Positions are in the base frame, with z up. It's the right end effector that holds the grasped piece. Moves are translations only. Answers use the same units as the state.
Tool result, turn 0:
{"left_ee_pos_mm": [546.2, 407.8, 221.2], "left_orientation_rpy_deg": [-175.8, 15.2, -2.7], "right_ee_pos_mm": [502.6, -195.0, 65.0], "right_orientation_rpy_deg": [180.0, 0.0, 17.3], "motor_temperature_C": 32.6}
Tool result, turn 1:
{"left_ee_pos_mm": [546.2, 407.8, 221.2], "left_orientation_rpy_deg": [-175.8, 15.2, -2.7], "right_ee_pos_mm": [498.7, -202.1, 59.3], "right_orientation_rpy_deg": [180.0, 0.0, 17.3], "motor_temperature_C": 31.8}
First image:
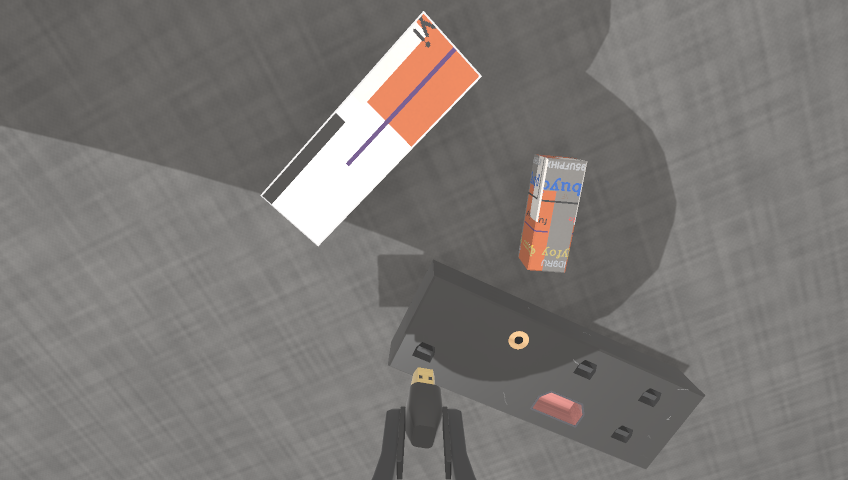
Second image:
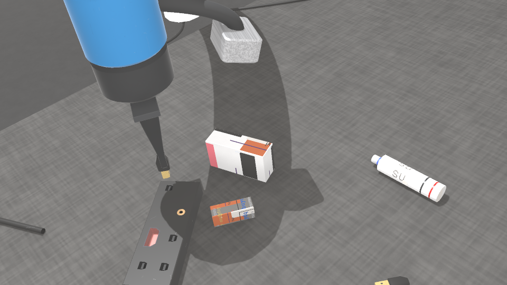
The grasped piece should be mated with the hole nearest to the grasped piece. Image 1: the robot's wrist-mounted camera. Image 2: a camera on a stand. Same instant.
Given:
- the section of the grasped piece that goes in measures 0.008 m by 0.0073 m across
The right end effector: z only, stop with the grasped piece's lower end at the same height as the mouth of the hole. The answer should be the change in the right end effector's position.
[0.0, 0.0, -18.4]
